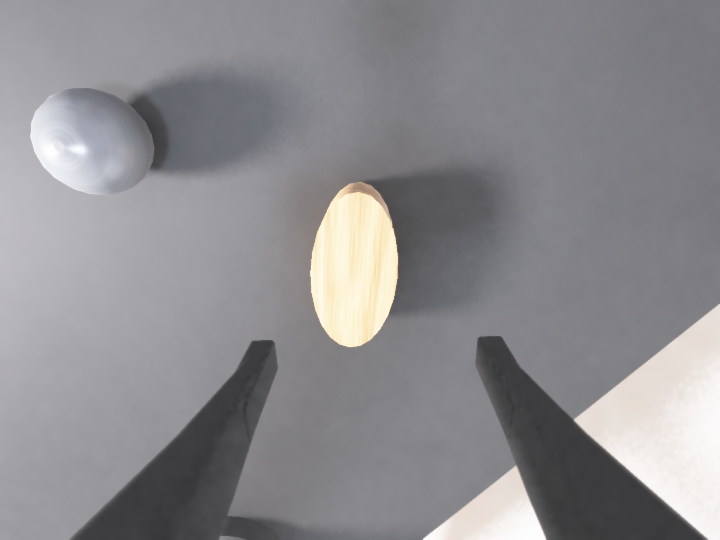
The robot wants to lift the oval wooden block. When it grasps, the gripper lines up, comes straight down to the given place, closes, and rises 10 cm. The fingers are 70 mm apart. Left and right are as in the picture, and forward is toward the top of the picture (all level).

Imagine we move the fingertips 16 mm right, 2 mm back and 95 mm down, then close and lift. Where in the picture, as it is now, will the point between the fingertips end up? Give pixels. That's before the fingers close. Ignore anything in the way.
(400, 265)

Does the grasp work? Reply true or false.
false

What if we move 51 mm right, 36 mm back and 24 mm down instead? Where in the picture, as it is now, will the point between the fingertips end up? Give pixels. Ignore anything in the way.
(490, 394)

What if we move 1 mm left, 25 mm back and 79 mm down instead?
(371, 312)

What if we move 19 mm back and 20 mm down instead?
(373, 365)

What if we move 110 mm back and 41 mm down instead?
(371, 482)

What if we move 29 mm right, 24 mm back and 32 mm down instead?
(438, 361)

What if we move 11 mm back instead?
(375, 378)

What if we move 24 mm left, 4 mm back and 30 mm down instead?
(317, 322)

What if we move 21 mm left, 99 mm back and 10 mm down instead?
(328, 521)
